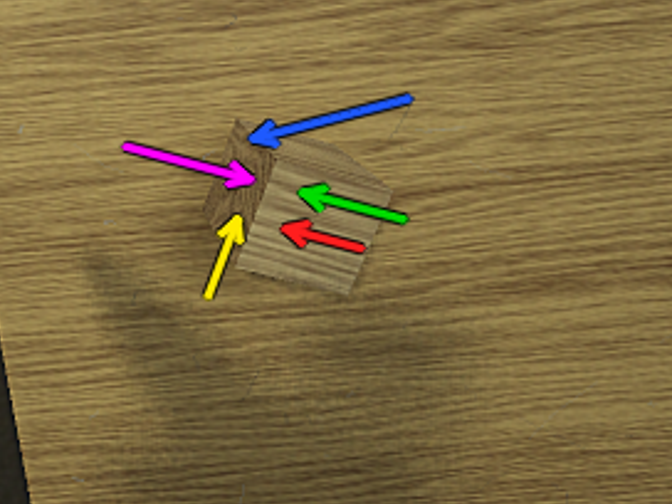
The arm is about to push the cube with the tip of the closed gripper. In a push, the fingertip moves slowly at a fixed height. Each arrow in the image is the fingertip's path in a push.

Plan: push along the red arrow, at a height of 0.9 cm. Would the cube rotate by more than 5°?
Yes
